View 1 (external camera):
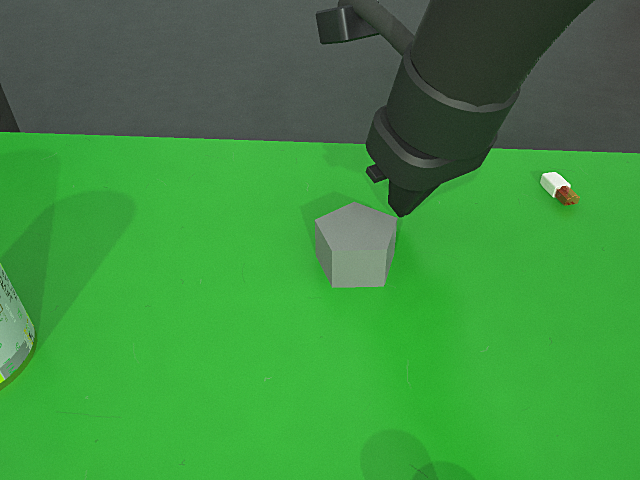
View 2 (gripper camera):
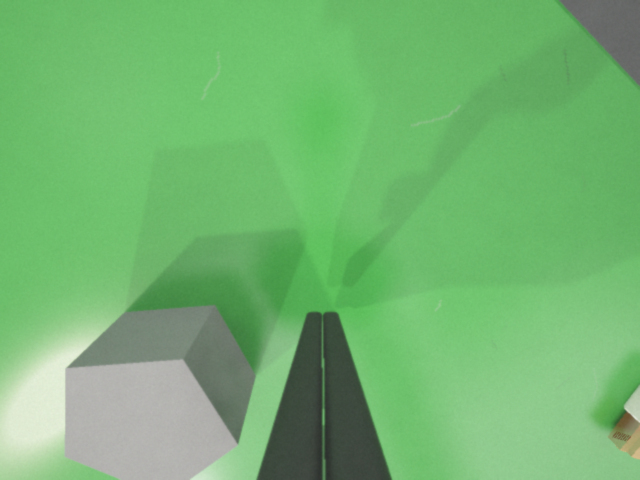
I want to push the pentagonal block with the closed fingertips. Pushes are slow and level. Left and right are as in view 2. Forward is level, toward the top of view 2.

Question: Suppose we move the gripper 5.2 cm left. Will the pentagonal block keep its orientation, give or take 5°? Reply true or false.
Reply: false
